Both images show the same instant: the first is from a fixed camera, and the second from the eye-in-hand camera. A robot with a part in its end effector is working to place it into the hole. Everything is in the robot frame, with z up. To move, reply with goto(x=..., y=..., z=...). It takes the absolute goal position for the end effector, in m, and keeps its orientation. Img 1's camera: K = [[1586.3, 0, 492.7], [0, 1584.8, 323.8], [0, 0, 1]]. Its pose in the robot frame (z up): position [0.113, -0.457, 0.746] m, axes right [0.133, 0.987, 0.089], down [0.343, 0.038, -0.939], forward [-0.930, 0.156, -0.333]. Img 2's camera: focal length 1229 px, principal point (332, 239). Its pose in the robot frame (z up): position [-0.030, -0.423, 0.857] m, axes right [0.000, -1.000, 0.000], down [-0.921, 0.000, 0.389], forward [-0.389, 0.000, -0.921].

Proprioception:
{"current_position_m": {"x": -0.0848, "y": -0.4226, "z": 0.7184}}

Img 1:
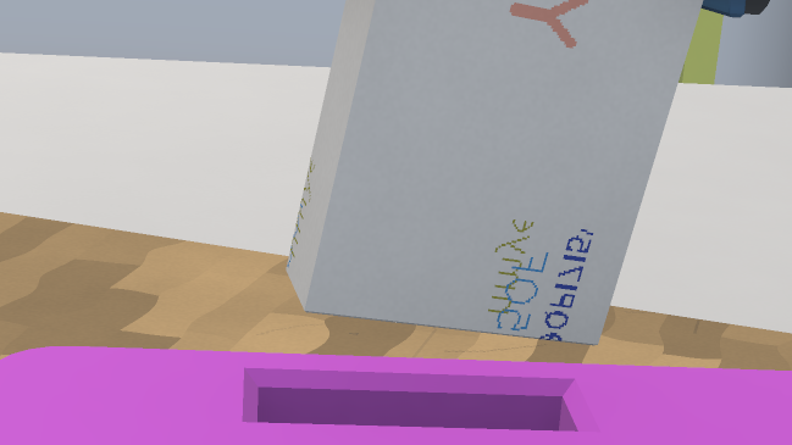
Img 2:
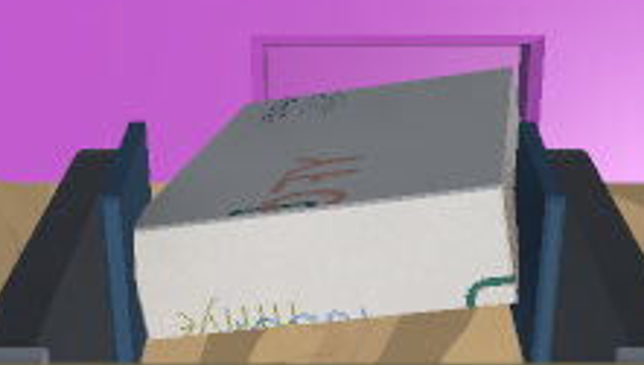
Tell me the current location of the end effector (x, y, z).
{"x": -0.0848, "y": -0.4226, "z": 0.7184}
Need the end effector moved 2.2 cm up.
goto(x=-0.0848, y=-0.4226, z=0.7404)
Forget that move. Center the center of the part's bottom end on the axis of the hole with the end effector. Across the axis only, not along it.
goto(x=-0.0830, y=-0.4252, z=0.7184)
